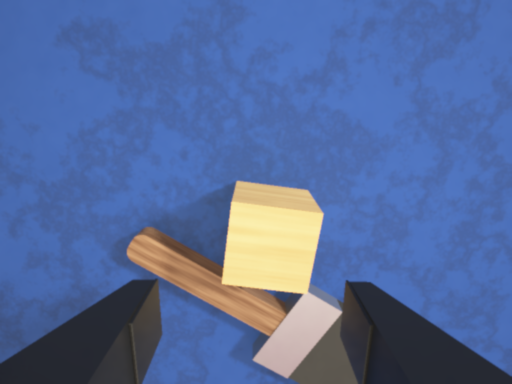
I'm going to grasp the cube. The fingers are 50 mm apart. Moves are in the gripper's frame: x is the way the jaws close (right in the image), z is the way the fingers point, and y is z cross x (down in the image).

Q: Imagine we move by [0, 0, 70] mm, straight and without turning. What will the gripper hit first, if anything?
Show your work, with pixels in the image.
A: Path of the gripper's tip: [251, 307] to [252, 219]
Height above the table: 93 mm to 23 mm
After 54 mm, a finger hits the cube at [310, 214].
Answer: The cube

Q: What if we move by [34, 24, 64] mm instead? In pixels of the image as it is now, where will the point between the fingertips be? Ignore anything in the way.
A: [319, 269]

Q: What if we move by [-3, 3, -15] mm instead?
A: [238, 361]
